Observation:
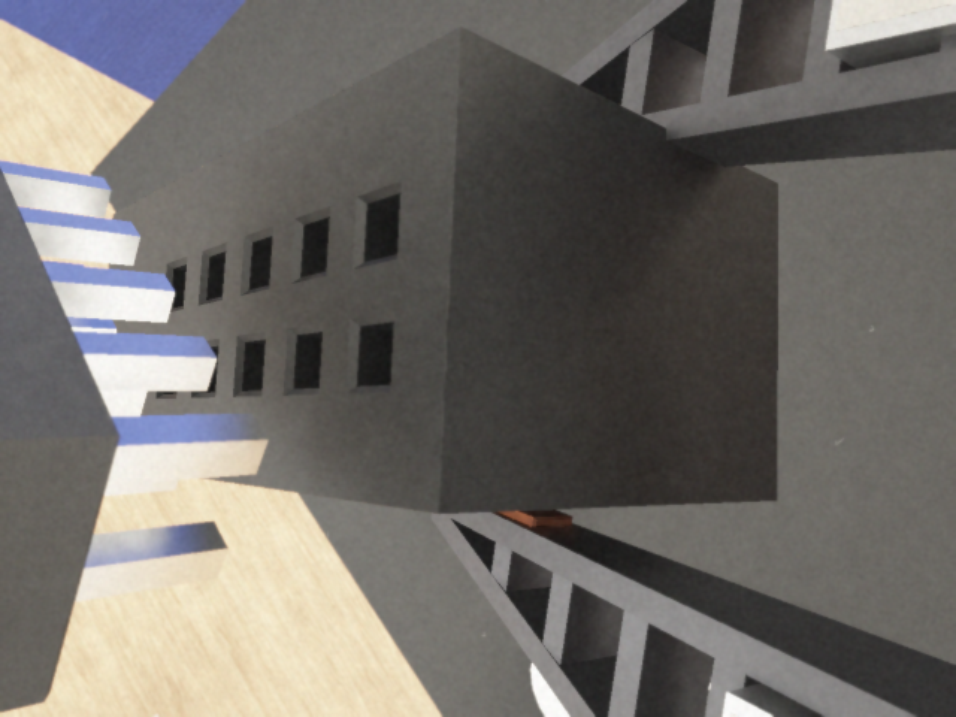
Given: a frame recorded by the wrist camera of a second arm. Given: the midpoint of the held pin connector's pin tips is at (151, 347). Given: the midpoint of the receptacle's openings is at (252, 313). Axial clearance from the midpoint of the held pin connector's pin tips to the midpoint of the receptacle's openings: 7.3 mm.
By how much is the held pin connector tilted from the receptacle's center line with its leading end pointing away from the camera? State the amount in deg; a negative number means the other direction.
1
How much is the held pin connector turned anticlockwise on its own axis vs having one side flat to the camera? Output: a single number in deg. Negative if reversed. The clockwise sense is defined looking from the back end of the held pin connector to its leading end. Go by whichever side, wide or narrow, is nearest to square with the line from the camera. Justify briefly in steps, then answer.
Across its leading end, its midline runs from (135, 407) to (169, 282)
Square to the camera, that would run from (149, 421) to (154, 273)
So it's rolled about 32° clockwise
So: -32
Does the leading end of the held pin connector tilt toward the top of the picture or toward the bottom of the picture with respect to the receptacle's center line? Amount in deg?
Up, 4°
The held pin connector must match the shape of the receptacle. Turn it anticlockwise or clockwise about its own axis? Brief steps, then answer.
Across its leading end, its midline runs from (135, 407) to (169, 282)
Matched to the receptacle, that would run from (151, 421) to (152, 273)
So it's rolled about 36° clockwise
So: Anticlockwise
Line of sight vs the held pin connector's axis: 70°
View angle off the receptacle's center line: 64°
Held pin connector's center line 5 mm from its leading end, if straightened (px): (75, 339)
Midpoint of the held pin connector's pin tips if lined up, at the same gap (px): (156, 298)
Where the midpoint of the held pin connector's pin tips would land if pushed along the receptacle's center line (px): (248, 357)
